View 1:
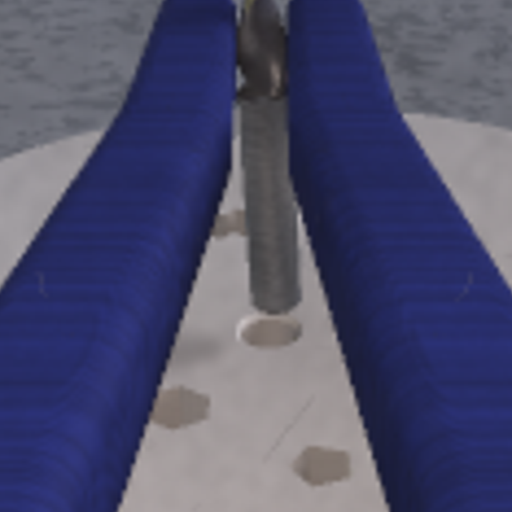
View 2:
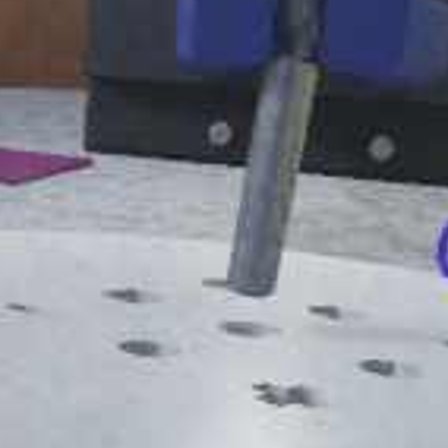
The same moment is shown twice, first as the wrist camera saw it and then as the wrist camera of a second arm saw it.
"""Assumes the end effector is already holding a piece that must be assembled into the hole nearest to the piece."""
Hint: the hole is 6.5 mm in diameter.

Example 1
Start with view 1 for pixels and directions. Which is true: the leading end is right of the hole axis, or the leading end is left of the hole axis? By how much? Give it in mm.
0.8 mm right
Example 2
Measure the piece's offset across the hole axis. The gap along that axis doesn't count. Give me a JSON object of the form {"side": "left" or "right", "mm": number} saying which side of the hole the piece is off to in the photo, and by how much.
{"side": "right", "mm": 0.8}
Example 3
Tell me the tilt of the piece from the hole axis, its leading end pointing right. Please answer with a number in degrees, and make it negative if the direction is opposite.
3.1
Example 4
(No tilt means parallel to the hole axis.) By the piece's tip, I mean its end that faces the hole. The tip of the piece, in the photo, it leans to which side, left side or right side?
right
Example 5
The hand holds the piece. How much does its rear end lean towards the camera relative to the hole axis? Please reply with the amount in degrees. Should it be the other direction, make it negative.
0.3
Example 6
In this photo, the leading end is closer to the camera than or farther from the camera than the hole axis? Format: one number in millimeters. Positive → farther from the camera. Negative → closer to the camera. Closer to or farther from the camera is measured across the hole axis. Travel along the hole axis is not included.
-1.1
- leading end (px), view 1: [276, 303]
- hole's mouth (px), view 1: [269, 329]
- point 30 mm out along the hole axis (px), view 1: [269, 92]
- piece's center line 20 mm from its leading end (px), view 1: [266, 146]
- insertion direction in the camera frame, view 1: [0.00, 0.94, 0.34]
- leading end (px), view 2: [249, 292]
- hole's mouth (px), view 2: [251, 329]
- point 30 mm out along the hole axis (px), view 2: [285, 67]
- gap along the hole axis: 4.1 mm
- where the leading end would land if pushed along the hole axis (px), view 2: [244, 326]
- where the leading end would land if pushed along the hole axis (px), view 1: [276, 334]
